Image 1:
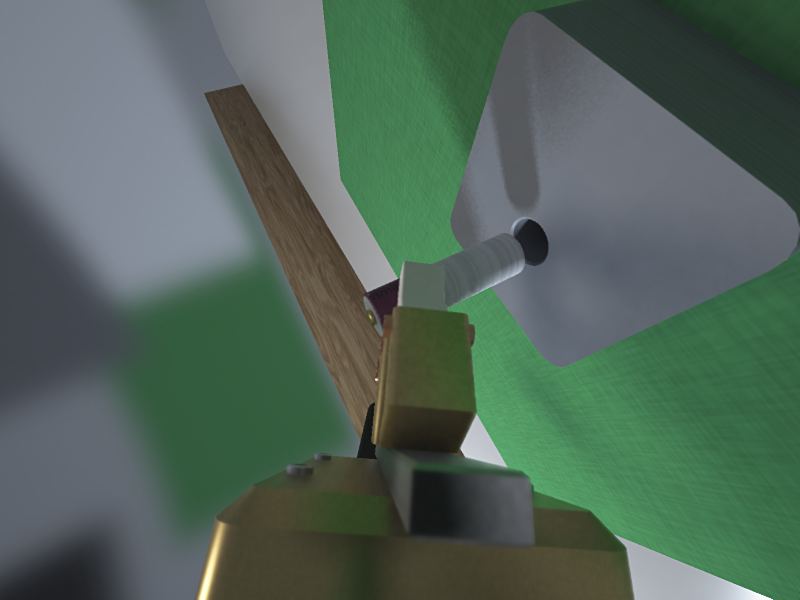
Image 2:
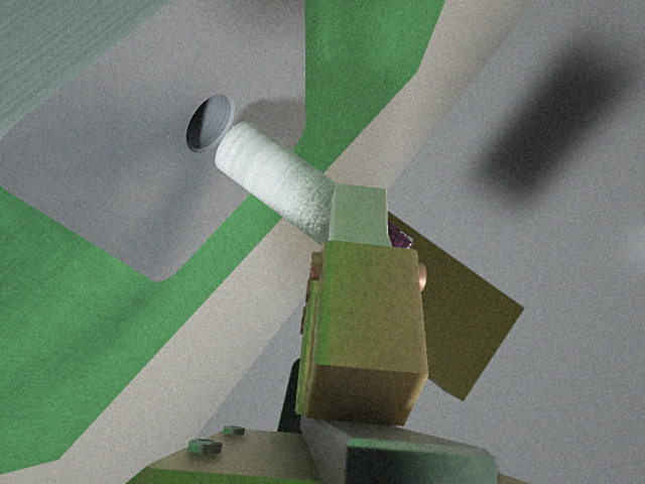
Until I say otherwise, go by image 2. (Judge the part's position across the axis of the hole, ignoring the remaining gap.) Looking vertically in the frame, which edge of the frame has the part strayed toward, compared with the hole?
The bottom edge
